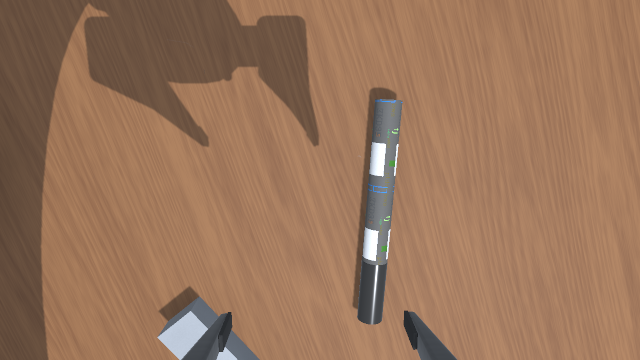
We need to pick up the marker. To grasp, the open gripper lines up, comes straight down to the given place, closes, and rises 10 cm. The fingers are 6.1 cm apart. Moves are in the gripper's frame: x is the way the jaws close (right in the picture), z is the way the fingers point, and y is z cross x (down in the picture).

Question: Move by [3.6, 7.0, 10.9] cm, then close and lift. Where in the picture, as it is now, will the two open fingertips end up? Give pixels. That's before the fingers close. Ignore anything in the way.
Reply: [326, 328] and [419, 327]

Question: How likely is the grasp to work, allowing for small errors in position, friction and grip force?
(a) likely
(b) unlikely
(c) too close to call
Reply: b

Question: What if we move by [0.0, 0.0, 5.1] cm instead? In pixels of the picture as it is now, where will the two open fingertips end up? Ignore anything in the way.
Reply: [254, 262] and [380, 261]

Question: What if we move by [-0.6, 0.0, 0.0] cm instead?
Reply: [214, 319] and [385, 317]

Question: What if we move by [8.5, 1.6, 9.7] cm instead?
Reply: [407, 256] and [508, 255]
